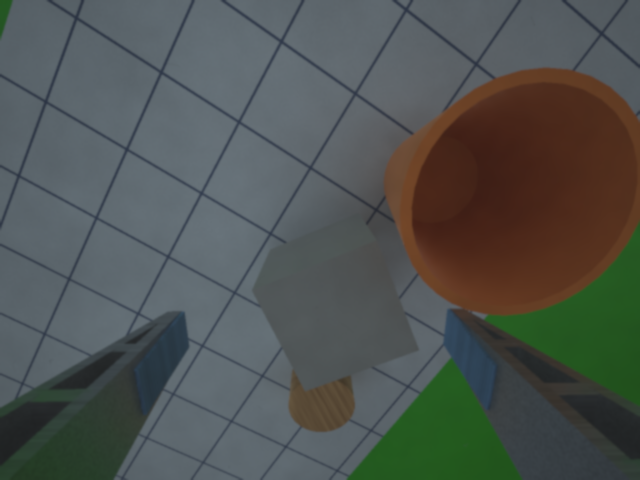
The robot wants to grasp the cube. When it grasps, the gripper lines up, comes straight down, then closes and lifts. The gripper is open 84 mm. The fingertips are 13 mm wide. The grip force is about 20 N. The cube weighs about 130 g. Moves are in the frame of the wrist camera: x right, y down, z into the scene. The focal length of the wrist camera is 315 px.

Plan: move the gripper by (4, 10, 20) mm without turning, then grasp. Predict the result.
The fingers miss it, and close on air.

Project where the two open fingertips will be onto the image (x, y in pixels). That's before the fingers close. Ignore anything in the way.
(220, 339) and (435, 336)

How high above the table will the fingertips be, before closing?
59 mm

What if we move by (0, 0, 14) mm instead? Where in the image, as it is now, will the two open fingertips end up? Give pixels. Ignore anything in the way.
(203, 318) and (429, 316)
